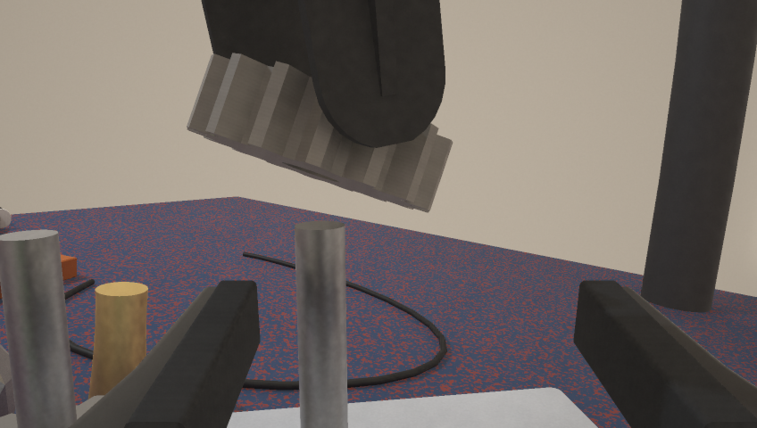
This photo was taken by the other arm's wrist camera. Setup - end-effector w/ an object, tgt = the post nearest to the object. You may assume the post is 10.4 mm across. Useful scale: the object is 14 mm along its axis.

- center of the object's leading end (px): (311, 172)
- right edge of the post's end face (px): (344, 224)
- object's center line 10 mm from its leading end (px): (326, 127)
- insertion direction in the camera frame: [0.01, 0.99, 0.16]
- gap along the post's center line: 10.6 mm
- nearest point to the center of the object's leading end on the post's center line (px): (318, 173)
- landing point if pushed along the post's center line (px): (312, 222)
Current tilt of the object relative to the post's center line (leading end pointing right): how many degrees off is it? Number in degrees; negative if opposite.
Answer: -20.0
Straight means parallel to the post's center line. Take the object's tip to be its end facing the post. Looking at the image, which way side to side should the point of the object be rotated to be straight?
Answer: Right
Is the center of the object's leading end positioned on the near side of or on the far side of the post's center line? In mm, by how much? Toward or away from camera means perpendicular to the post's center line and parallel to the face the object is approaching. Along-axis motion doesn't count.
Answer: far side, 3.2 mm
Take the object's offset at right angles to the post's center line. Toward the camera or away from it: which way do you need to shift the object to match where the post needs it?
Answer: Toward
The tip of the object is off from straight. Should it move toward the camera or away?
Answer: away
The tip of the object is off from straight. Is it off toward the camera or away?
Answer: toward
